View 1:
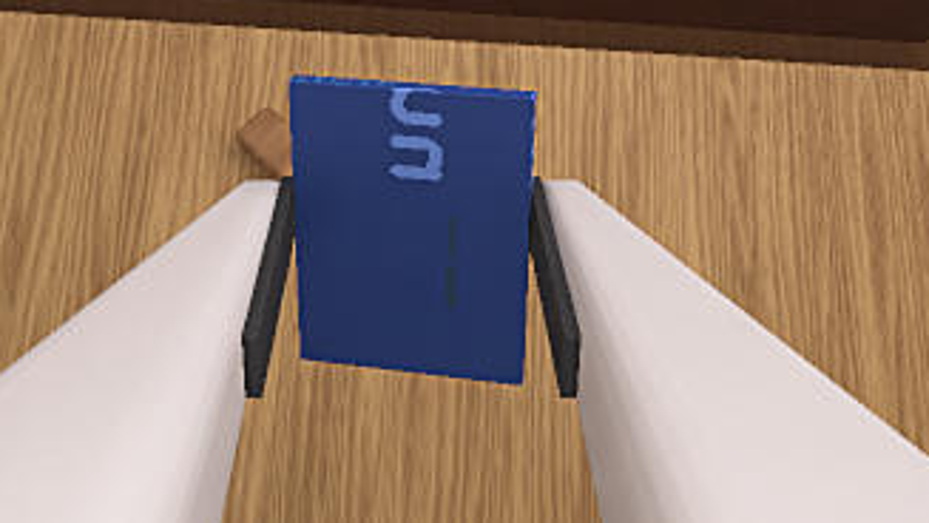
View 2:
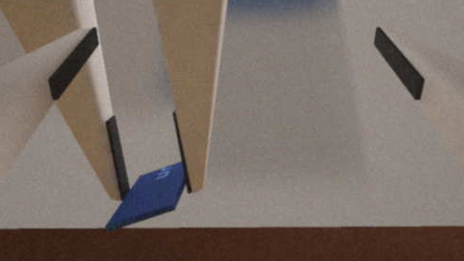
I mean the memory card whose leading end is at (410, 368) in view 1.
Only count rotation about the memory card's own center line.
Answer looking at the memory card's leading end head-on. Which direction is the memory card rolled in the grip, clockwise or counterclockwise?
Counterclockwise
